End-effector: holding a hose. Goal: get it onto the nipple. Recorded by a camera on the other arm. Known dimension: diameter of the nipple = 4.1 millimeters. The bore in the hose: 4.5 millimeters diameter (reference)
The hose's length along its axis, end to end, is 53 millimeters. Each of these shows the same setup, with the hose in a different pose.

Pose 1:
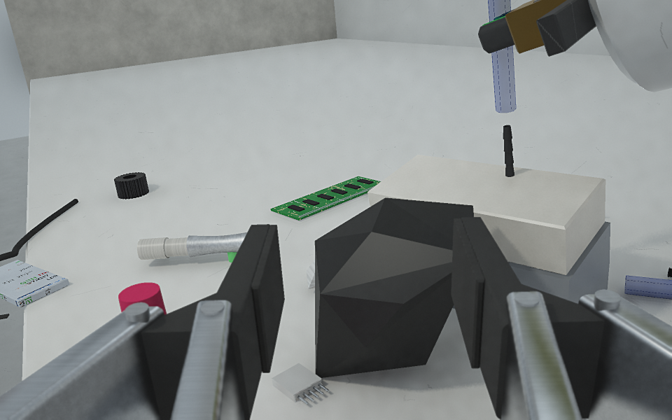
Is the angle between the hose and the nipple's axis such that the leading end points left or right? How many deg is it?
0.0°
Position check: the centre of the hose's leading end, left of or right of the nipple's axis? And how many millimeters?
0.0 mm
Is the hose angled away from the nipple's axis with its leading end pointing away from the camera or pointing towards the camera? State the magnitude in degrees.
0.0°
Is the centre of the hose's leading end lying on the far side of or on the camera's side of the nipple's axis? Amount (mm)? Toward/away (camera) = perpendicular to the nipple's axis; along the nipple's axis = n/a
0.0 mm
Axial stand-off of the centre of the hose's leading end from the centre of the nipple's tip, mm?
7.8 mm

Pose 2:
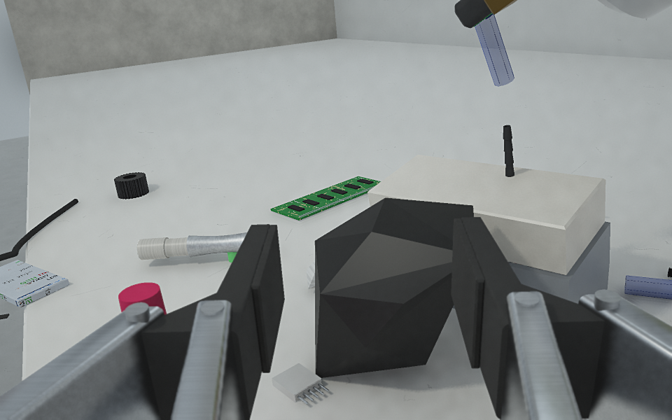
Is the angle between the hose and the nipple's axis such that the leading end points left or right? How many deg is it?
13.3° right
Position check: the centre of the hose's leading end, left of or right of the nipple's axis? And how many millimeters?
0.2 mm right
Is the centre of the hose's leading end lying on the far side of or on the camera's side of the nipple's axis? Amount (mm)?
1.4 mm to the far side
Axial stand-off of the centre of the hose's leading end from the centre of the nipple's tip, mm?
20.1 mm
